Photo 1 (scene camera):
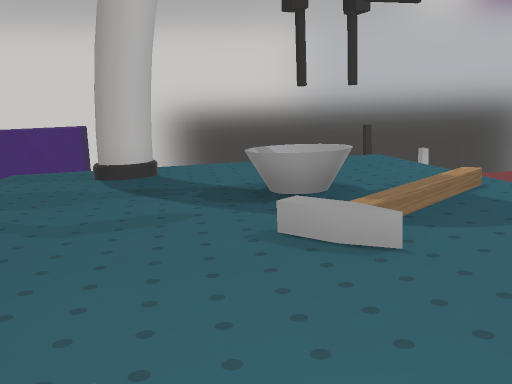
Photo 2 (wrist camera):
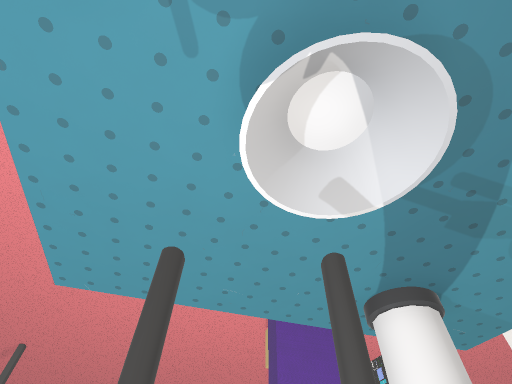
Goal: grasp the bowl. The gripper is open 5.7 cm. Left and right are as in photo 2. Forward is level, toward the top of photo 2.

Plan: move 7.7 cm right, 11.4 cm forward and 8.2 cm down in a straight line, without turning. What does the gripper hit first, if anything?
Nothing
